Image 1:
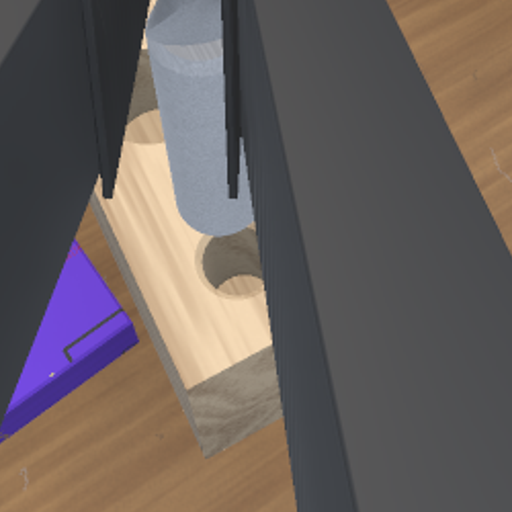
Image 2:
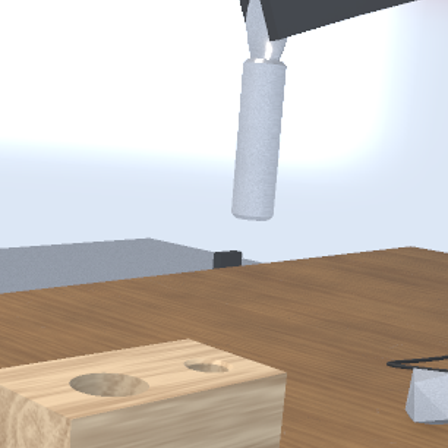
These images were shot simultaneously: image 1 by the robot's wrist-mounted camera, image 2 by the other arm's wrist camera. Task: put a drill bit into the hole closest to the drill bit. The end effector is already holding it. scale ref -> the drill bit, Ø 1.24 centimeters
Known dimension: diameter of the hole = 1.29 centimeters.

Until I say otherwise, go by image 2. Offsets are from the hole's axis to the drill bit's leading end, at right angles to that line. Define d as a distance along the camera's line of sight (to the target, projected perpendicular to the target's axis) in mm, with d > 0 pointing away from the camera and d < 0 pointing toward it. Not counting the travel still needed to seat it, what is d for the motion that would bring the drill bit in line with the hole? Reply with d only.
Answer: -3
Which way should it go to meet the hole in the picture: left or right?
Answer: Left
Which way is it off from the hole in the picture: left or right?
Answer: Right
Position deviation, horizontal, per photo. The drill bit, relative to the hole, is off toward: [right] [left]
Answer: Right
